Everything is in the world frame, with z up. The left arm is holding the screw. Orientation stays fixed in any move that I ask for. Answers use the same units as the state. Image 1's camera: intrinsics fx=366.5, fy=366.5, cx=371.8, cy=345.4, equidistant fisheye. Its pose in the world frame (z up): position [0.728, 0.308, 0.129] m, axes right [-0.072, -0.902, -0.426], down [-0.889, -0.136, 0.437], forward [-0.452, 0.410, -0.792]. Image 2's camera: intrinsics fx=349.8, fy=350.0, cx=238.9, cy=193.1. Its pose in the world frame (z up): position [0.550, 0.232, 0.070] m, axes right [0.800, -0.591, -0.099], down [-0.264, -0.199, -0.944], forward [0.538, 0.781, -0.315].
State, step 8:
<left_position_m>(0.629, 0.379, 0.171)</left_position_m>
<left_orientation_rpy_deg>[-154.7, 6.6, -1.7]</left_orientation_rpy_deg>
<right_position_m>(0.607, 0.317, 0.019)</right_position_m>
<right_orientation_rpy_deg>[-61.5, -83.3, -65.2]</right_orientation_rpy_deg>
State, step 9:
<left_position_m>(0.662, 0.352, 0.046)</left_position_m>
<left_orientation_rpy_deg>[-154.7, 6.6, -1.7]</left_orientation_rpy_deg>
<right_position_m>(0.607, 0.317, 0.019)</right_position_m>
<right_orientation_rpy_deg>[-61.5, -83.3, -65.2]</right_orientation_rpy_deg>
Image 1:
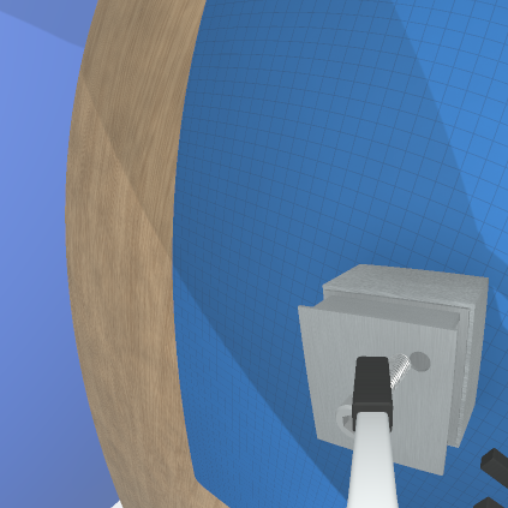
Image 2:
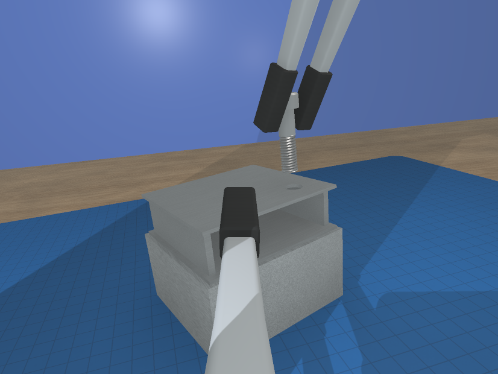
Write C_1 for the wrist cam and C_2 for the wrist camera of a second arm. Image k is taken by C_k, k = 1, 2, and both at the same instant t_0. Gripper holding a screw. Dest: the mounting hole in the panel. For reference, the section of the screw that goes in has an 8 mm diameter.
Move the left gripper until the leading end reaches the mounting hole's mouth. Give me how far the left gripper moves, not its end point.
(-0.003, -0.005, -0.007)
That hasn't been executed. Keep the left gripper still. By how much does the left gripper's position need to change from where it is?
(0.000, 0.000, 0.000)
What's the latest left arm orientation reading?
[-154.7, 6.6, -1.7]
